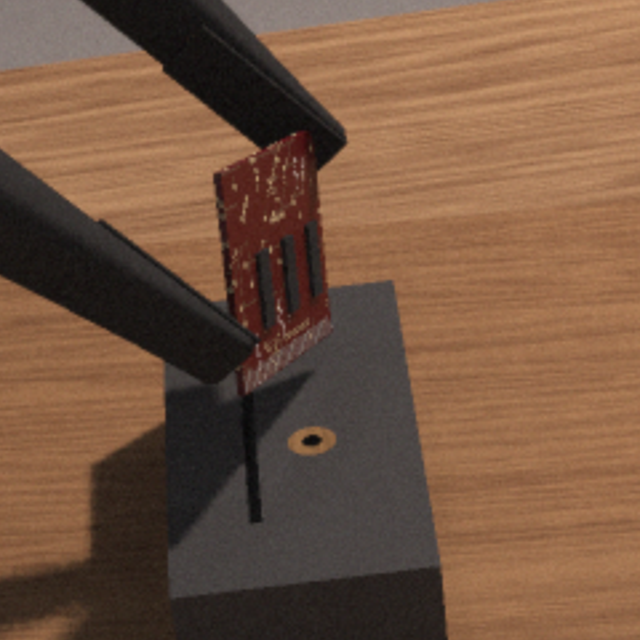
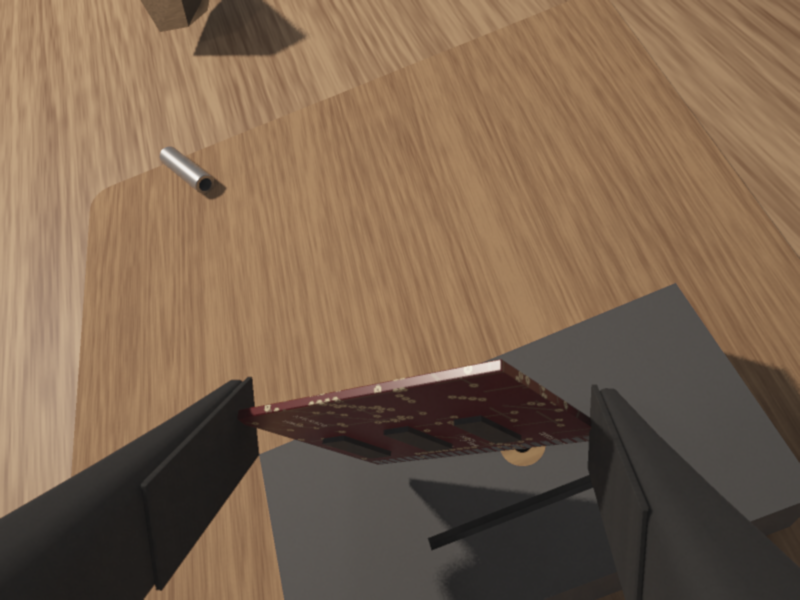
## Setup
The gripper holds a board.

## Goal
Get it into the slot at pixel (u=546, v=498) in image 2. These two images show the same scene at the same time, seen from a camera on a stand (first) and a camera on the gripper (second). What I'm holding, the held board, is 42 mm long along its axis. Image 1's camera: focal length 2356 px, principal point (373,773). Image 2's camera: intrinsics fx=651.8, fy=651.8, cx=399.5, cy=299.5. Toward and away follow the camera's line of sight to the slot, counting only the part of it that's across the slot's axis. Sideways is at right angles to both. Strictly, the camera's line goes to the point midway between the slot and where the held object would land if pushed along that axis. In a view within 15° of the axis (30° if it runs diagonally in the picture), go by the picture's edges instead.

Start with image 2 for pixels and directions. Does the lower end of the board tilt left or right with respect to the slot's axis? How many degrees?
18.6 deg right

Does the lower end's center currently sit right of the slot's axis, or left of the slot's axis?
Left

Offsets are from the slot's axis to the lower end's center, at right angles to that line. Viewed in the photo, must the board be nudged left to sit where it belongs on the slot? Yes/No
No

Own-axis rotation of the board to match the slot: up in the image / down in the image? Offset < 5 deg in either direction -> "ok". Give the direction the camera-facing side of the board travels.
Up

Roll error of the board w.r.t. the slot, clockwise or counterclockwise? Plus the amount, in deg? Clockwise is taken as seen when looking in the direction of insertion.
21.1 deg clockwise

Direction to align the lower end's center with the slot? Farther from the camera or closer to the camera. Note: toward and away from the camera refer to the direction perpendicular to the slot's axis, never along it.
Closer

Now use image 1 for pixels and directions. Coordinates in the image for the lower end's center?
(287,363)

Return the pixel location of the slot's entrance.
(250,448)

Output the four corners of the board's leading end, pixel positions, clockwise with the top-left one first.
(238,395), (324,334), (331,333), (246,395)

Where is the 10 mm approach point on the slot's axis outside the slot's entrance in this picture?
(243,407)

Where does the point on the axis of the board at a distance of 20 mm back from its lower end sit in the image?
(276,264)

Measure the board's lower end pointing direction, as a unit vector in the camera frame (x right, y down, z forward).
[0.09, 0.92, 0.39]

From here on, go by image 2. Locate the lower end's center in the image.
(482,449)

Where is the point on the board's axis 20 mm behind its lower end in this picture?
(428,426)

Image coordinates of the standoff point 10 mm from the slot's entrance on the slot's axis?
(540,485)

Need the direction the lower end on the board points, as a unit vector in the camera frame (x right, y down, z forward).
[0.57, 0.37, 0.74]

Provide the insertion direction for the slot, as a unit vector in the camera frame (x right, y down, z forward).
[0.28, 0.50, 0.82]

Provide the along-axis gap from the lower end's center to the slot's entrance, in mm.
14.1

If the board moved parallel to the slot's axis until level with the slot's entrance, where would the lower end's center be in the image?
(493,469)

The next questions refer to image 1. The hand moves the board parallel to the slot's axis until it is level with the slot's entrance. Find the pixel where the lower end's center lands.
(294,421)

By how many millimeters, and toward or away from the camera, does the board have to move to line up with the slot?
7.5 mm toward the camera.

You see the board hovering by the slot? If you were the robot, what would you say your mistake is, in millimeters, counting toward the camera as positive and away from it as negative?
-7.5 mm
